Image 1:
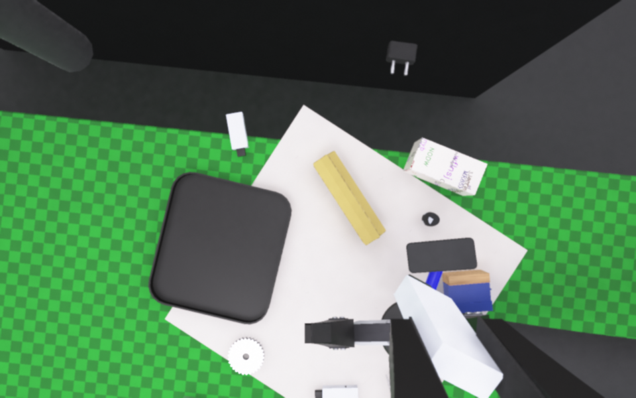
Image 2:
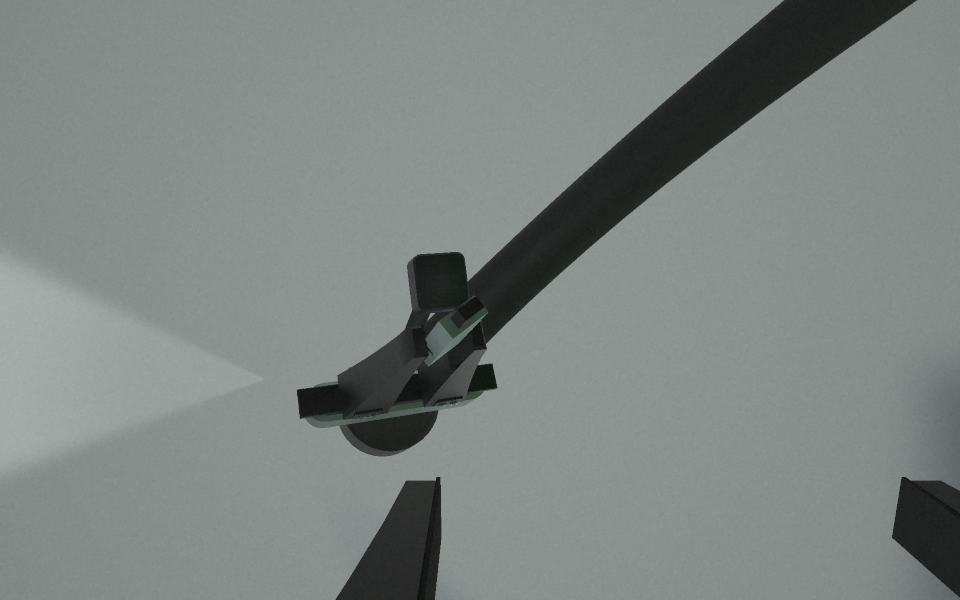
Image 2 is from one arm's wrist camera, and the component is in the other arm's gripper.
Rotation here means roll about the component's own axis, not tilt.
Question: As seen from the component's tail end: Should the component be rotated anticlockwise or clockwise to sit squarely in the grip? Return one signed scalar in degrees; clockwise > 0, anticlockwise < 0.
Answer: -29

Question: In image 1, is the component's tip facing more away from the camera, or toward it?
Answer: Away

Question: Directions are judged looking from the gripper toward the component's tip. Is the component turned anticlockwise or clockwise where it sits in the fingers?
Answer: Clockwise

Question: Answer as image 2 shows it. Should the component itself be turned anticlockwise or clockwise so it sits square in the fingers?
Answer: Clockwise
